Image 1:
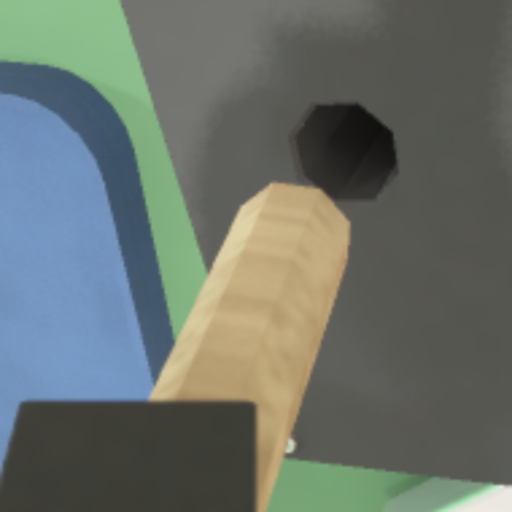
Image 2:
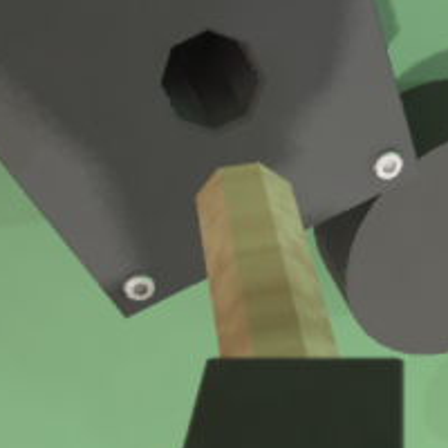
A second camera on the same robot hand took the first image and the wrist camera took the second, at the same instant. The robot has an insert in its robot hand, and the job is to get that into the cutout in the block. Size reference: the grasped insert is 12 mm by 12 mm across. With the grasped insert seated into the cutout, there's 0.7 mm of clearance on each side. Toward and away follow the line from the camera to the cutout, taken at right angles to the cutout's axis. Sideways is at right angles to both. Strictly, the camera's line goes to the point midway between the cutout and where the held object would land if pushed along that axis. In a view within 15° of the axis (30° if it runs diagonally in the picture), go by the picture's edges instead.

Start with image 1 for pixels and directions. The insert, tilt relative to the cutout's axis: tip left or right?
Left
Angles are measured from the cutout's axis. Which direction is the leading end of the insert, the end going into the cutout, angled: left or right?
left
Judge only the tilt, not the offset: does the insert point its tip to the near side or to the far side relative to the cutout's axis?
Far side
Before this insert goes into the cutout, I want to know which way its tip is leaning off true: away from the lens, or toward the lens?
Away from the lens
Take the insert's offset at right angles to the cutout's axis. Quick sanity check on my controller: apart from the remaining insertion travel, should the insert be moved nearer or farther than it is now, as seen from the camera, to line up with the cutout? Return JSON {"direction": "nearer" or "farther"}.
{"direction": "farther"}
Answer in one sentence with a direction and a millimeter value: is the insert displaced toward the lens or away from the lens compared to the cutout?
It is displaced 5 mm toward the lens.
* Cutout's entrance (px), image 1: [344, 157]
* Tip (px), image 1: [295, 233]
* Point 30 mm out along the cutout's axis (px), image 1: [254, 292]
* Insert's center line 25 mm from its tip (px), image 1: [234, 383]
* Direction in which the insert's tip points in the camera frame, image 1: [0.25, -0.73, 0.64]
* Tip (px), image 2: [246, 205]
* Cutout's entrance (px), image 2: [212, 84]
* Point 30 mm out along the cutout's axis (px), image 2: [271, 193]
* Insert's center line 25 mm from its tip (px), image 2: [274, 336]
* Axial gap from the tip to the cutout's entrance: 24 mm
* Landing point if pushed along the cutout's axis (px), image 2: [202, 117]
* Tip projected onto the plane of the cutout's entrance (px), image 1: [365, 127]
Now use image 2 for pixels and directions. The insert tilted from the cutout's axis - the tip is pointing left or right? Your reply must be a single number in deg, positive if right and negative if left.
8
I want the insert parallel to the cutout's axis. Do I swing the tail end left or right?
Right
